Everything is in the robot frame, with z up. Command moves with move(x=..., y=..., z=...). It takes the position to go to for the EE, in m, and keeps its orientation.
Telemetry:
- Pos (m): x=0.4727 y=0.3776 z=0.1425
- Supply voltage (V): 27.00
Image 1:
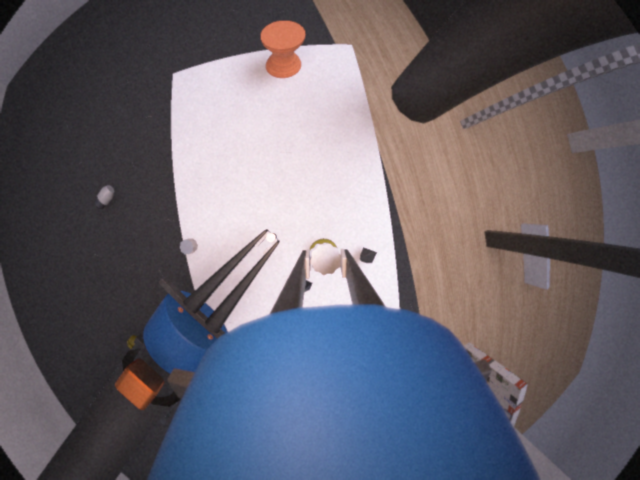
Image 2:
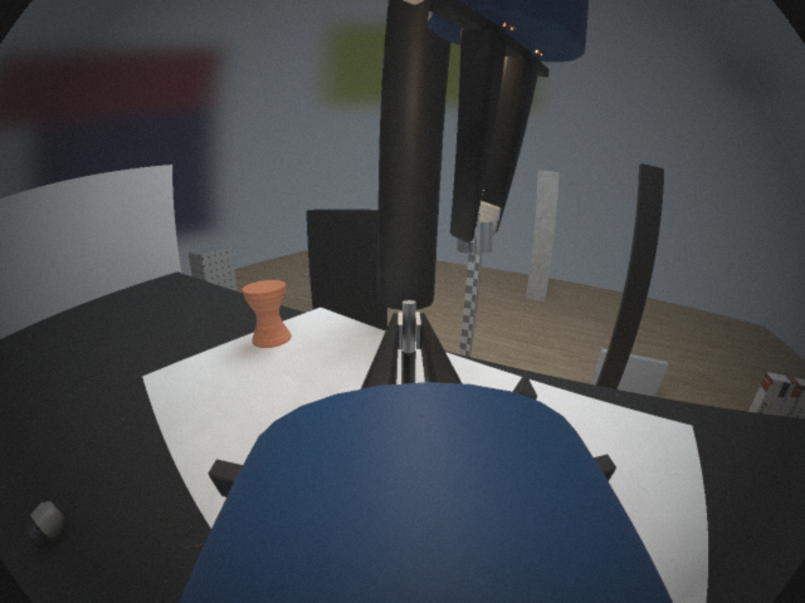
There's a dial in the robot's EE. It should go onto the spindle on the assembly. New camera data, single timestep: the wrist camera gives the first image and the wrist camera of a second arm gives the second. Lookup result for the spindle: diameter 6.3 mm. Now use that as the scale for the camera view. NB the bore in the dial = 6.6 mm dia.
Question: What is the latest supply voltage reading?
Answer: 27.00 V
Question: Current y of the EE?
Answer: 0.3776 m
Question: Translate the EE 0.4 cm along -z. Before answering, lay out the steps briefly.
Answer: Now at x=0.4727 y=0.3776 z=0.1425
Move by x=0.0000 y=0.0000 z=-0.0040
x: 0.4727 + 0.0000 = 0.4727
y: 0.3776 + 0.0000 = 0.3776
z: 0.1425 - 0.0040 = 0.1385
Answer: move(x=0.4727, y=0.3776, z=0.1385)
